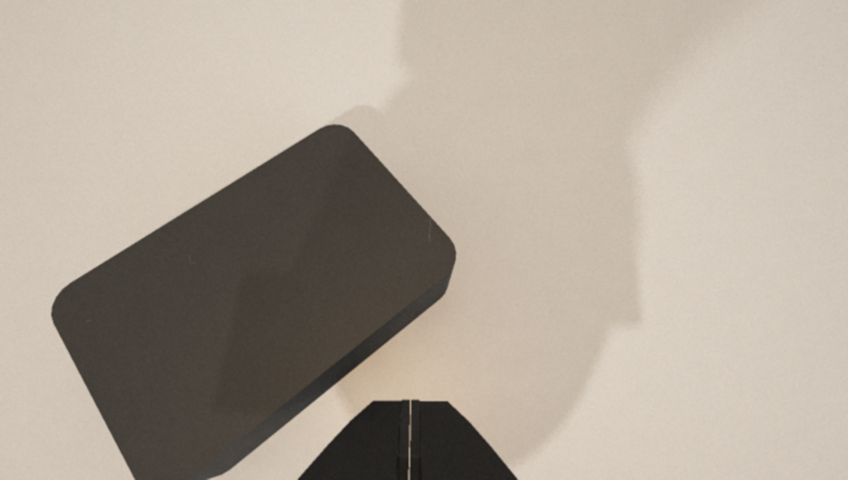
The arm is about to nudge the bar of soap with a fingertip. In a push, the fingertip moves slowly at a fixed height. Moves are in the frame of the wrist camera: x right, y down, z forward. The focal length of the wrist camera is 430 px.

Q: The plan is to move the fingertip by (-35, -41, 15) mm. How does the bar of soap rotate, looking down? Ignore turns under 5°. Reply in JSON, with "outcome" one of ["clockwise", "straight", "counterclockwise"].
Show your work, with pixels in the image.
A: The push goes from (410, 409) to (291, 249).
In the image, it goes mostly up.
The center of mass is at (276, 291). Projected to the push's height, it's at (281, 296).
The push's line passes right of the center of mass.
Pushing up, right of the center of mass, turns it counterclockwise.
Answer: {"outcome": "counterclockwise"}
